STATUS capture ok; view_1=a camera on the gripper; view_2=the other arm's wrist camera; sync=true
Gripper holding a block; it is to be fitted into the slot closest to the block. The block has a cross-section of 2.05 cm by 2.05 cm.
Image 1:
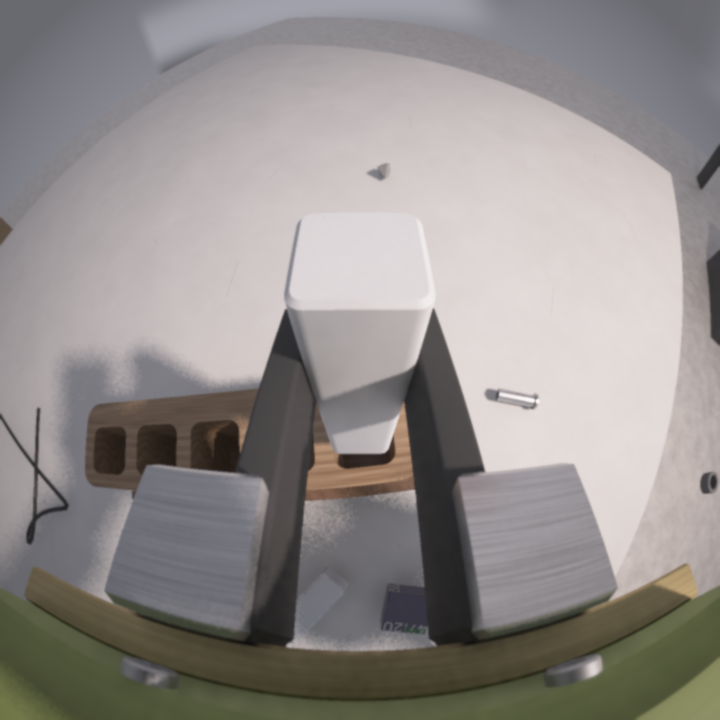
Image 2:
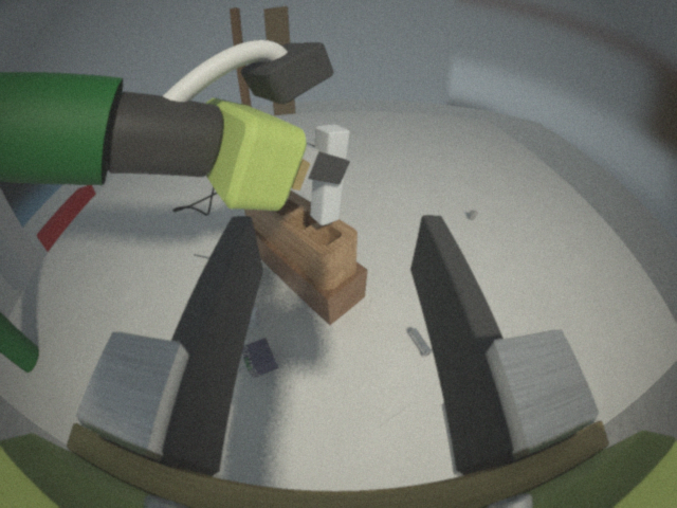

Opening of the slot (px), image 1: (362, 436)
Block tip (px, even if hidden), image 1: (360, 427)
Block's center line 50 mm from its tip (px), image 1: (359, 364)
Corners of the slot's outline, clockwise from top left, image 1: (329, 410), (389, 403), (397, 463), (334, 470)
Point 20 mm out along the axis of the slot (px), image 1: (360, 428)
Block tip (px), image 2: (324, 217)
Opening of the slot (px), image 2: (325, 234)
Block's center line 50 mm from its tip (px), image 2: (328, 168)
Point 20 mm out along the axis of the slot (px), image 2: (324, 218)
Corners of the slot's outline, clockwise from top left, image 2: (306, 234), (326, 222), (344, 234), (324, 247)
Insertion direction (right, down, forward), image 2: [0.02, 0.71, 0.71]
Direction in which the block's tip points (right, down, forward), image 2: [-0.10, 0.73, 0.67]
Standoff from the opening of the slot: 21 mm
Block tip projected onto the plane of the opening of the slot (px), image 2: (325, 234)
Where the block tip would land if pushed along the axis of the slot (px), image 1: (362, 435)
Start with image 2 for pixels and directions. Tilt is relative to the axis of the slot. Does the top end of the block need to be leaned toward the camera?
Yes
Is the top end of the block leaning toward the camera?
No
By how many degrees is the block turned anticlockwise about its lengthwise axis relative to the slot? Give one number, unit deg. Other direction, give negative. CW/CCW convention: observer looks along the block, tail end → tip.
-5.8
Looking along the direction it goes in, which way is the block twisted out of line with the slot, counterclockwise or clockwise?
It's twisted 5.8° clockwise out of line.
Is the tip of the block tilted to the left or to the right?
The tip is tilted to the left.
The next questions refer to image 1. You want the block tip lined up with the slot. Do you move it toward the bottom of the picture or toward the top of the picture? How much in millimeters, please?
Down, 1 mm
